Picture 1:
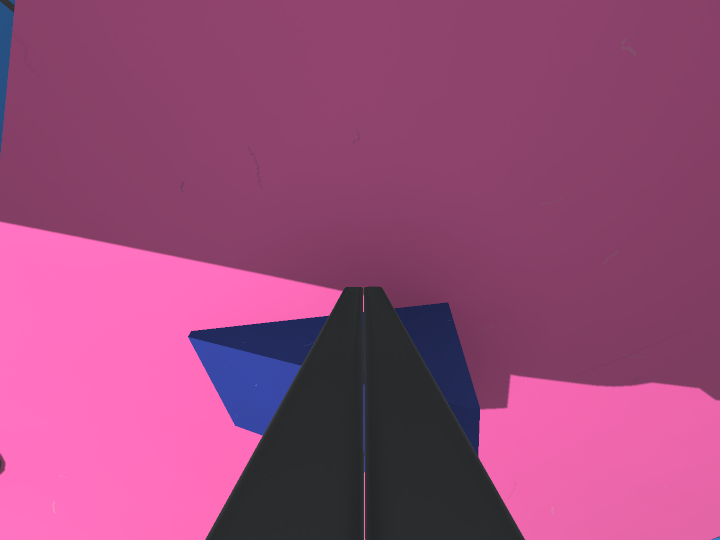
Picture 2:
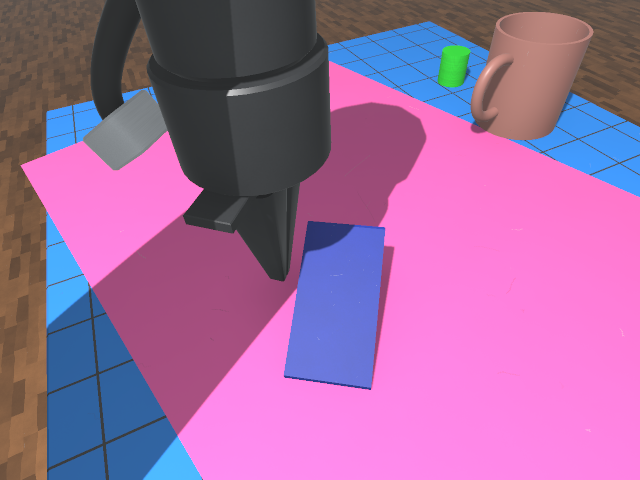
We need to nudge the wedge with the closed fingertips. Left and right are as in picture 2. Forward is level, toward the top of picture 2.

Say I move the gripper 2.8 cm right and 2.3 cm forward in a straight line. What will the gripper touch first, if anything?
The wedge
